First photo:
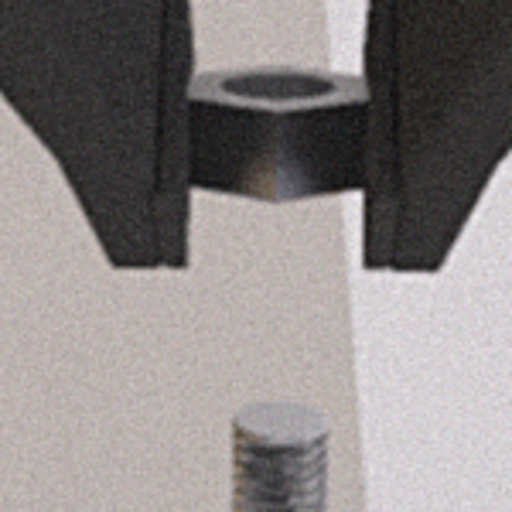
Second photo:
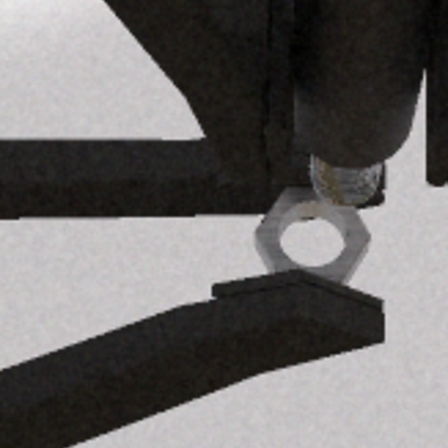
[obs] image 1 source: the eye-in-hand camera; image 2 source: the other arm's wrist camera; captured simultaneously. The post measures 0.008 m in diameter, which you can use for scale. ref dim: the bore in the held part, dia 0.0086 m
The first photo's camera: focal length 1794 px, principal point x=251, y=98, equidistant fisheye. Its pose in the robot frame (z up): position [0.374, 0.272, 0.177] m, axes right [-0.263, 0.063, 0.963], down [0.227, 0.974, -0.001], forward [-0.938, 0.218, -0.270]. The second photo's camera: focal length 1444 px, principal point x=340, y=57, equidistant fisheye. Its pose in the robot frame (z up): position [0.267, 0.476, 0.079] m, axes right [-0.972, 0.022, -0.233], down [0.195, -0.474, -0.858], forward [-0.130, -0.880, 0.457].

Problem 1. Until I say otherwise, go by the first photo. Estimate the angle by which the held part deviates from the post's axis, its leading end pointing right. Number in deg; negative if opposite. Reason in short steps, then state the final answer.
Leading end at x=276, y=176
10 mm back along its center line: x=278, y=42
If it were straight, that would be at x=278, y=42
The difference has a component of 0.0 px left
At about 13.86 px/mm, that's 0.0 / 13.86 = 0.0 mm
Its tail end leans asin(0.0 / 10) = 0° that way
So: 0
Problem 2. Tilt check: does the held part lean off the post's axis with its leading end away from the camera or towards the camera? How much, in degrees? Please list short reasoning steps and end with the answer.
Leading end at x=276, y=176
10 mm back along its center line: x=278, y=42
If it were straight, that would be at x=278, y=42
The difference has a component of 0.0 px away from the camera
At about 2.87 px/mm, that's 0.0 / 2.87 = 0.0 mm
Its tail end leans asin(0.0 / 10) = 0° that way
So: 0°
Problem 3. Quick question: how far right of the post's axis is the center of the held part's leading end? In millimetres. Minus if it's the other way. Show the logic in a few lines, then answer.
Leading end at x=276, y=176, post at x=280, y=418
Gap along the axis ≈ 20.8 mm
Pushed straight on, it lands at x=273, y=434
Its miss has a component of 7.2 px left
Scale that way ≈ 12.83 px/mm
Offset = 7.2 / 12.83 = 0.6 mm
So: -0.6
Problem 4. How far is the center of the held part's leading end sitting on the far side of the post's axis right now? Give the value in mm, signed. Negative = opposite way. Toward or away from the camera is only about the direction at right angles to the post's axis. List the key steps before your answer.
The first photo: leading end at x=276, y=176, post at x=280, y=418
The second photo: leading end at x=312, y=233, post at x=344, y=174
Let g be the gap along the axis, d the offset away from the first photo's camera, and s the offset to the right in the first photo
s ≈ -0.6 mm
In the first photo it looks 17.8 mm out along the axis: 0.91 g + 0.41 d = 17.8
In the second photo it looks -3.0 mm across the axis (right is positive): 0.99 d - 0.11 s = -3.0
Solving: g = 21.0 mm, d = -3.1 mm
So: -3.1
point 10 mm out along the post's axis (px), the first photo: x=282, y=299
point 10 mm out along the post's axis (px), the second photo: x=341, y=202
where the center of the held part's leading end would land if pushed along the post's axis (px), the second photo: x=316, y=178
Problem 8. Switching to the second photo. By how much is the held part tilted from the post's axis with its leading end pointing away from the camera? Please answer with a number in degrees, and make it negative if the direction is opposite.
0
